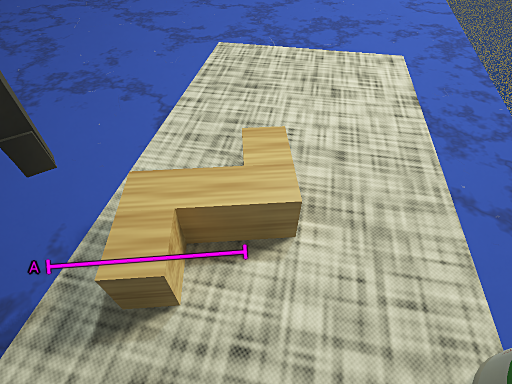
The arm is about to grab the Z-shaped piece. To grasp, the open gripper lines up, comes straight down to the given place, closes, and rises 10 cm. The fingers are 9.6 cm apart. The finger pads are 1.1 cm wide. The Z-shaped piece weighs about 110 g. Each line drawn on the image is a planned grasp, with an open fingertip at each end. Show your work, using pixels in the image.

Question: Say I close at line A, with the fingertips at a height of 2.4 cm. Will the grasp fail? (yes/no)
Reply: Open fingertips: (48, 266) and (245, 251)
Way in: clear.
The fingers overlap it by 1.1 cm from their tips.
Width at the pads: 2.9 cm
Once gripped, the pads press on it head-on.
Weight: about 110 g
Center of mass: (215, 205), 5.0 cm horizontally from the middle of where it's gripped
The pads can hold that.
Answer: no
